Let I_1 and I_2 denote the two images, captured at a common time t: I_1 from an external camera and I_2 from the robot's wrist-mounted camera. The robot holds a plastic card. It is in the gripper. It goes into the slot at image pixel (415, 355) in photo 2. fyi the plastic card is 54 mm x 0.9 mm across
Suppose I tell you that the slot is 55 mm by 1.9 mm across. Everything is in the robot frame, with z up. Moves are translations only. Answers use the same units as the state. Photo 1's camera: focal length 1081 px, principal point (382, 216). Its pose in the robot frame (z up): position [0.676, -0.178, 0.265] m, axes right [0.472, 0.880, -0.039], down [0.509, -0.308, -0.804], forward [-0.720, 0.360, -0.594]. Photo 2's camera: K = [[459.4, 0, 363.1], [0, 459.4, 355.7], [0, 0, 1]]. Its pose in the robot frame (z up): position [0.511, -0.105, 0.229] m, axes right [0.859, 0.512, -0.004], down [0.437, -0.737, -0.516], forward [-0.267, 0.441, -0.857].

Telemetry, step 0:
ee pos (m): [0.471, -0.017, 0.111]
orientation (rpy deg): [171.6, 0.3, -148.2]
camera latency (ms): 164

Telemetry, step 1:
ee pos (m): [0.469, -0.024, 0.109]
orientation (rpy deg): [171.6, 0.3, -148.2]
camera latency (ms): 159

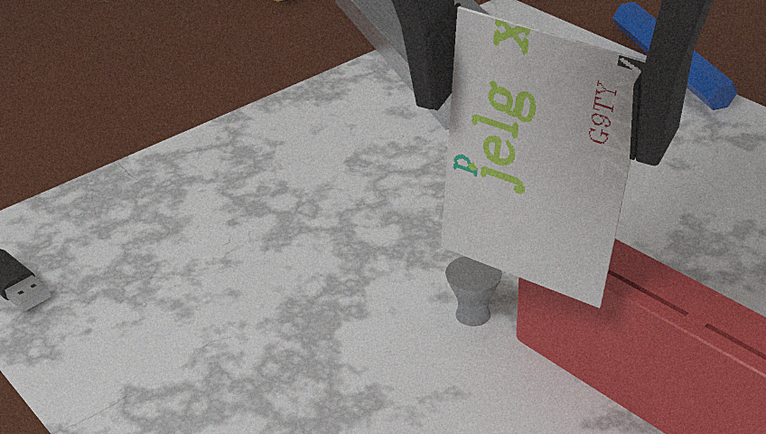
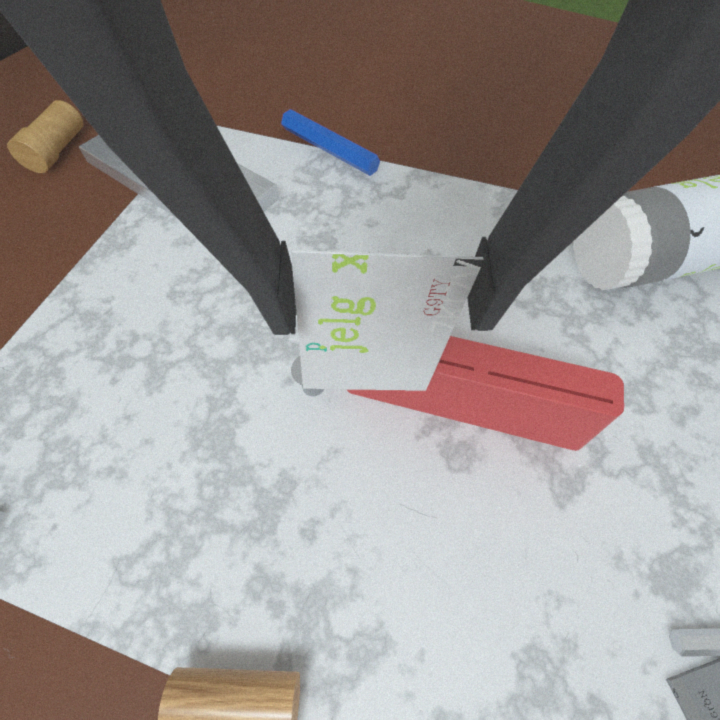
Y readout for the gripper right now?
-0.024

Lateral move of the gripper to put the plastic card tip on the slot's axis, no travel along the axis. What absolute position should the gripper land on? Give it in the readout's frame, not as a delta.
[0.479, 0.005, 0.109]

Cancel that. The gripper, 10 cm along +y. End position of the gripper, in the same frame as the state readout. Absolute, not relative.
[0.469, 0.076, 0.109]

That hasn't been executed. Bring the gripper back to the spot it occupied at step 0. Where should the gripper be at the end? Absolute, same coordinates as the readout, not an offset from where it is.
[0.471, -0.017, 0.111]
